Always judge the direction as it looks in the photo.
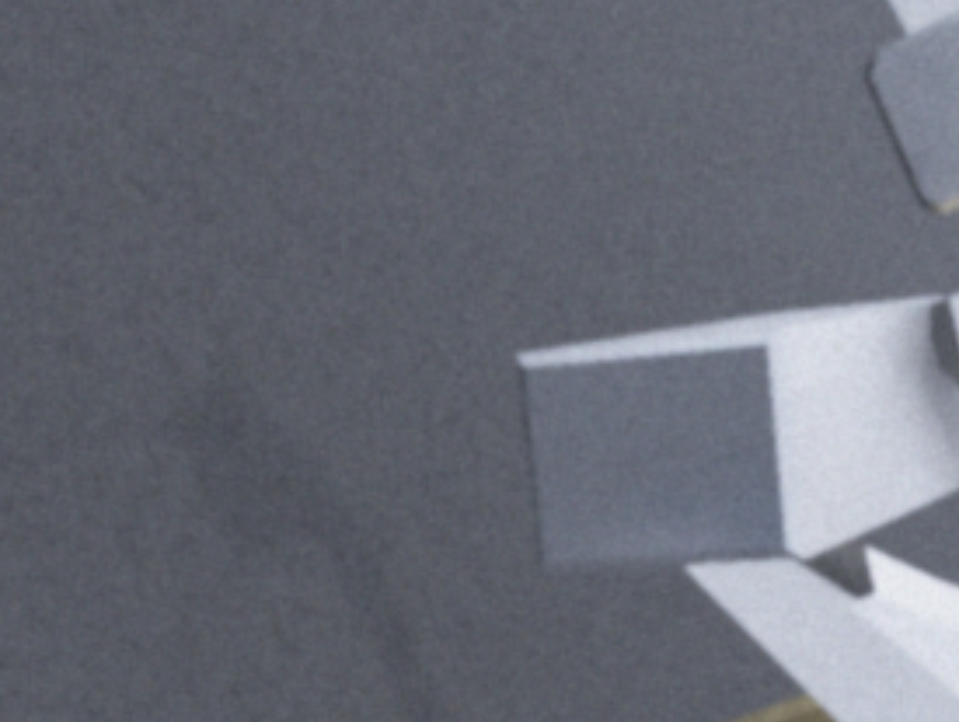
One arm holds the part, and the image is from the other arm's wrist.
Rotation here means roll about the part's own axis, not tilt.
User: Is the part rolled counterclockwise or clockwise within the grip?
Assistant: Clockwise
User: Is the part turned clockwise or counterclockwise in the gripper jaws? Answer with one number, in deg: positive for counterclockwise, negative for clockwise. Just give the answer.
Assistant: -18
